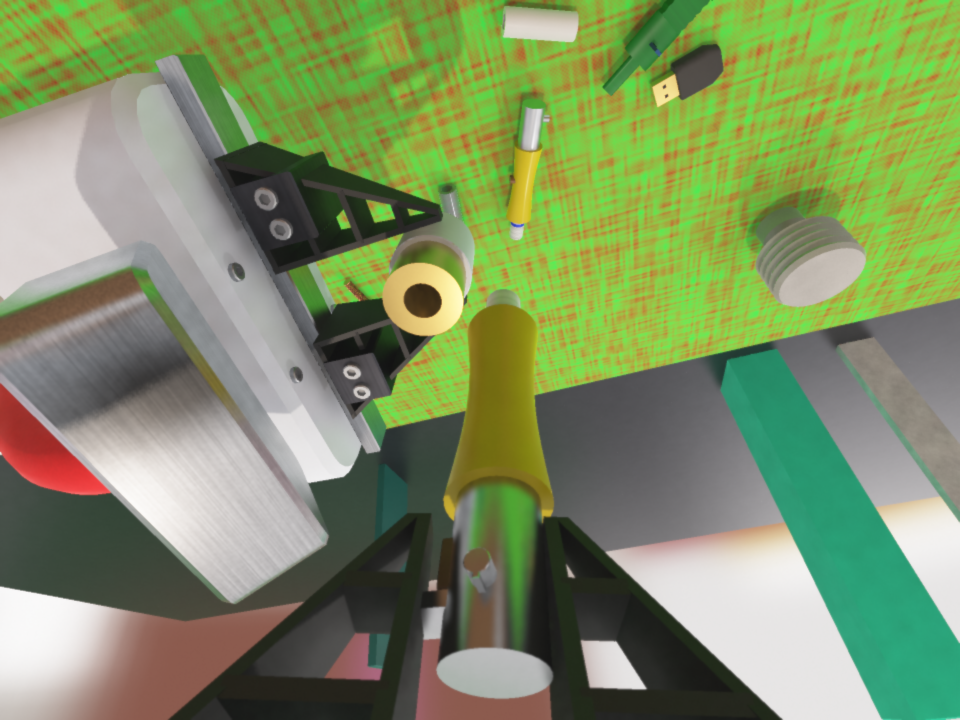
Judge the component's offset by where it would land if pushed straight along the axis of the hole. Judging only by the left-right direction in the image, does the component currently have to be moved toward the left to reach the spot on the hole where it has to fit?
Yes
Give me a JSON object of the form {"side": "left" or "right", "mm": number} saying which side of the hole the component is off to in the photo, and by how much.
{"side": "right", "mm": 20.2}
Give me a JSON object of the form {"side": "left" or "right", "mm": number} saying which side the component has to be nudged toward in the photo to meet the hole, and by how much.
{"side": "left", "mm": 20.2}
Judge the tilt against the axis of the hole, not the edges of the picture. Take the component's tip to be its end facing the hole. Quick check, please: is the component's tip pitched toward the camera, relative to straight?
Yes
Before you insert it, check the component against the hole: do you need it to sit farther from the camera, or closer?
Farther
